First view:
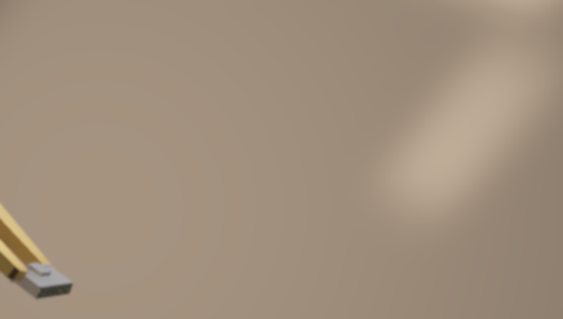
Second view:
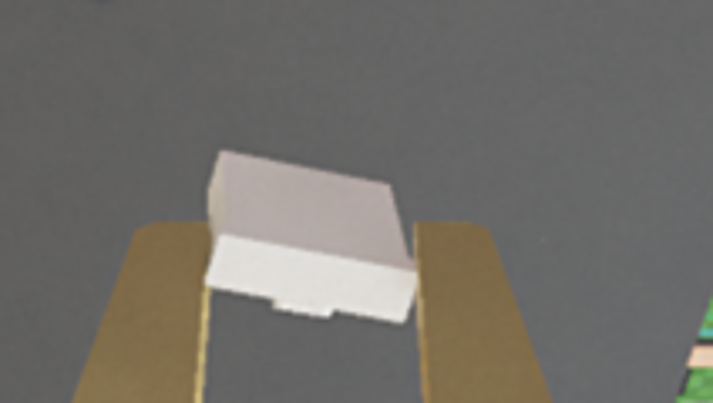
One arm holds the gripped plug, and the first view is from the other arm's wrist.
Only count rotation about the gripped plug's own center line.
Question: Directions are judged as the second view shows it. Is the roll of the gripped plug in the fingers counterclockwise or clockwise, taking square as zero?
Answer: clockwise
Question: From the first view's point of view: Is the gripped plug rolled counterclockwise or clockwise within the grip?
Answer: counterclockwise
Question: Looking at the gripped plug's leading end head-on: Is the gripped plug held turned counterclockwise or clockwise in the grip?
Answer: counterclockwise
